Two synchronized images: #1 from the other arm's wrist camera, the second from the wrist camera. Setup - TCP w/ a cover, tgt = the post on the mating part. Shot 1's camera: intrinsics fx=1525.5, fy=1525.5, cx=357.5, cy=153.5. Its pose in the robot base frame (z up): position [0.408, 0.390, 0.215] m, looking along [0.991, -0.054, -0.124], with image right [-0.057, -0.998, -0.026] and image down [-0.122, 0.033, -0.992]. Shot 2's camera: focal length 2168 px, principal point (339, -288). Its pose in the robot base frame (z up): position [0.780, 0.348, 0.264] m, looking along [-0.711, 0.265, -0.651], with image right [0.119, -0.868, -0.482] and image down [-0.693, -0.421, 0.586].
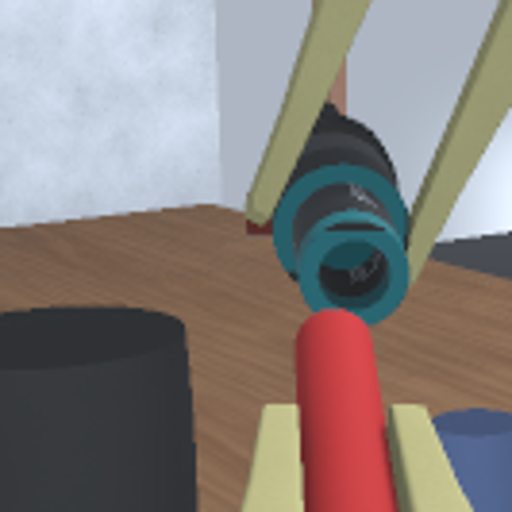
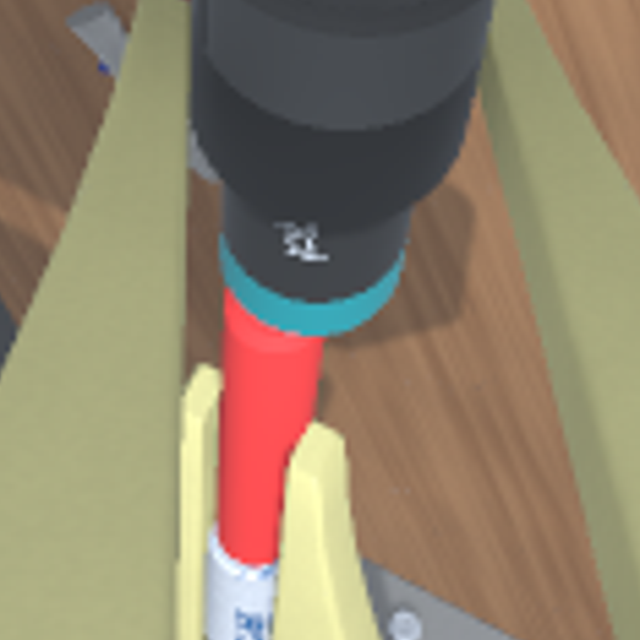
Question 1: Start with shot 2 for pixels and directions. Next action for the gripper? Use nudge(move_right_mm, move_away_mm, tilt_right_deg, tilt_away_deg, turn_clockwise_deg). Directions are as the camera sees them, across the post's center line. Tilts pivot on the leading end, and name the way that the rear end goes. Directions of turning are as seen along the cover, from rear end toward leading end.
nudge(-2.6, 3.3, 0, -4, 0)
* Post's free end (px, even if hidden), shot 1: (333, 341)
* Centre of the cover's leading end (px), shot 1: (354, 275)
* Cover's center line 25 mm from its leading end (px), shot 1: (342, 231)
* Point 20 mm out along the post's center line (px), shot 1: (327, 287)
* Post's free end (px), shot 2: (276, 297)
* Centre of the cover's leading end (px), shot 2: (311, 252)
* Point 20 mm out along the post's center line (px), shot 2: (285, 209)
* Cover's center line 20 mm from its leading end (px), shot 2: (325, 133)
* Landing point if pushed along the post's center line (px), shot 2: (301, 334)
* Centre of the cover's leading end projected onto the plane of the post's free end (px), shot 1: (362, 326)
